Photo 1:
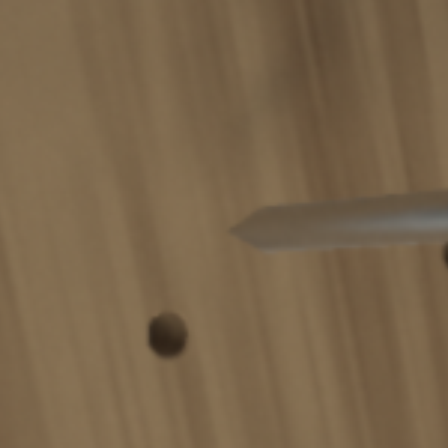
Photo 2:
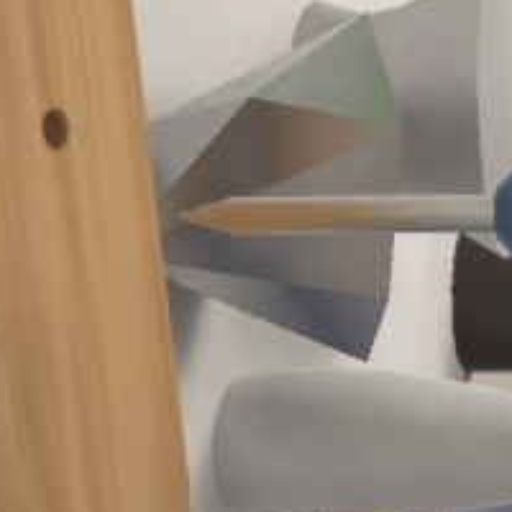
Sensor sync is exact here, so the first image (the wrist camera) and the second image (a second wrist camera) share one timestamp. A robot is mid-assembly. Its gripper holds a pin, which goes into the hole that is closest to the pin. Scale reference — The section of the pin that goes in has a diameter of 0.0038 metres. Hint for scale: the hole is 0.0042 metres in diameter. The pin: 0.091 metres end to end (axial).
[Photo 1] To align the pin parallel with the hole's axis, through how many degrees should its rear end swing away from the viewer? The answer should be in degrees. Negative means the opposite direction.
0
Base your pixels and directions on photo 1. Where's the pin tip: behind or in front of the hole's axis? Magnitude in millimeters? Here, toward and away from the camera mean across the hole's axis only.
0.9 mm in front
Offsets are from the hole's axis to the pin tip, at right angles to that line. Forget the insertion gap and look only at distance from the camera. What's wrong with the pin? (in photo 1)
Too close to the camera.
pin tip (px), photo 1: [231, 231]
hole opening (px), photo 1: [169, 334]
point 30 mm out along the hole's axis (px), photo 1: [361, 338]
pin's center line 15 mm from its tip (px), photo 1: [333, 224]
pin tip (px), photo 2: [180, 216]
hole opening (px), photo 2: [56, 130]
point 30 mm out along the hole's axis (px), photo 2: [337, 124]
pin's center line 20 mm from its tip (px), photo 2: [369, 214]
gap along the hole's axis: 12.9 mm
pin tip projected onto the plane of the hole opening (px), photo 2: [63, 217]
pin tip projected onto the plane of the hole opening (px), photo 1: [157, 237]
